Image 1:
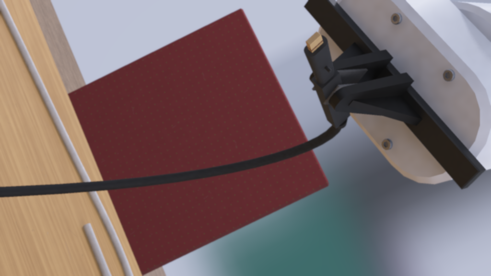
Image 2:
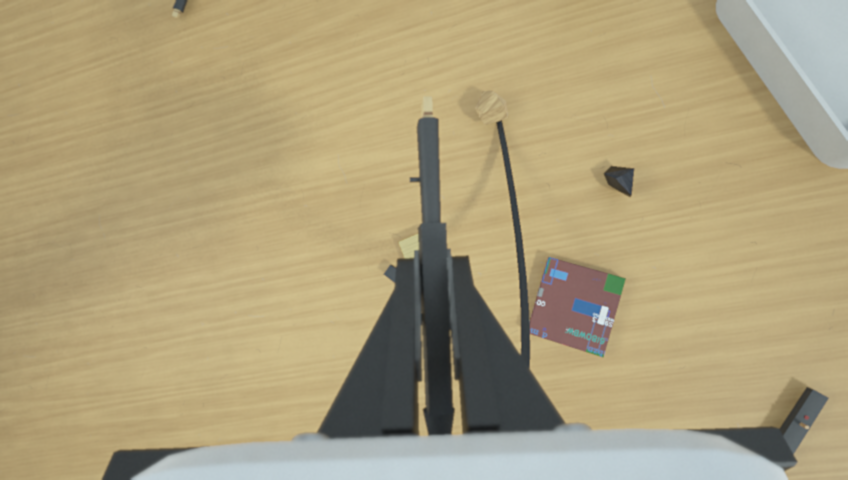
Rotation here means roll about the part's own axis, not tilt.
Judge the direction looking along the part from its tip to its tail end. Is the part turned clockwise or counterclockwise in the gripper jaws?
counterclockwise
